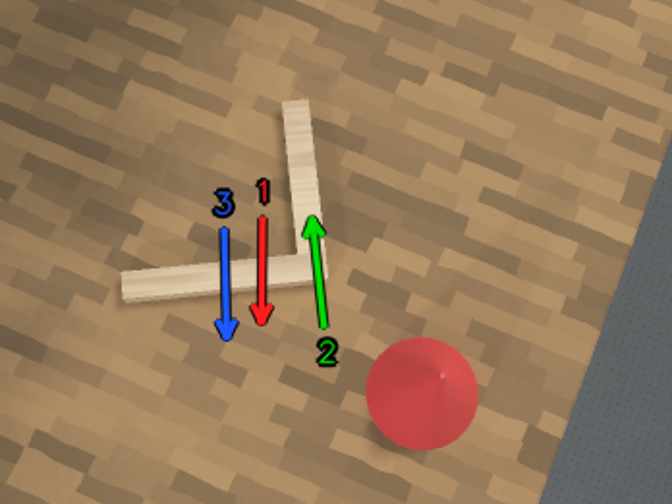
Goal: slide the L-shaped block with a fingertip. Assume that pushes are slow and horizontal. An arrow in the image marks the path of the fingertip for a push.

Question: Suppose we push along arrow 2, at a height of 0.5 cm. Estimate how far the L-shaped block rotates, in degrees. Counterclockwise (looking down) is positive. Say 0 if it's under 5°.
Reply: 26
